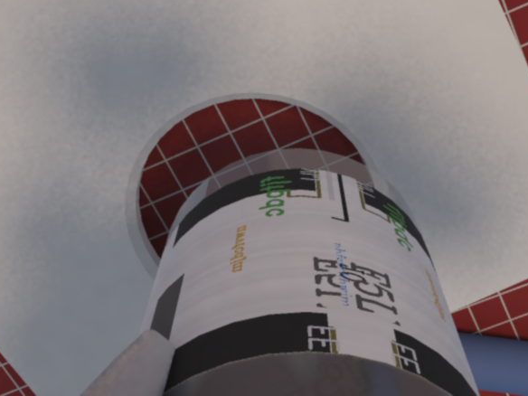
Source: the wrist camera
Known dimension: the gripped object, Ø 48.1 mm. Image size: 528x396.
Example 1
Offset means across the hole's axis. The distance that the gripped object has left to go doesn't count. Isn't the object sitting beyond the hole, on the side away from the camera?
No
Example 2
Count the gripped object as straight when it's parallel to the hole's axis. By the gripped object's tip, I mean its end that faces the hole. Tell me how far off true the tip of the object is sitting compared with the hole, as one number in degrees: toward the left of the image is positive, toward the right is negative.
2.0°
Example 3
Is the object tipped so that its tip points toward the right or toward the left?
Its tip points toward the left.
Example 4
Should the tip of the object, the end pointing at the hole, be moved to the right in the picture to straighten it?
Yes
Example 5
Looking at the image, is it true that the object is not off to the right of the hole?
No
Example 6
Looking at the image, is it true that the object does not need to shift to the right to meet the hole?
Yes
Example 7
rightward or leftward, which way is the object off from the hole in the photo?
rightward
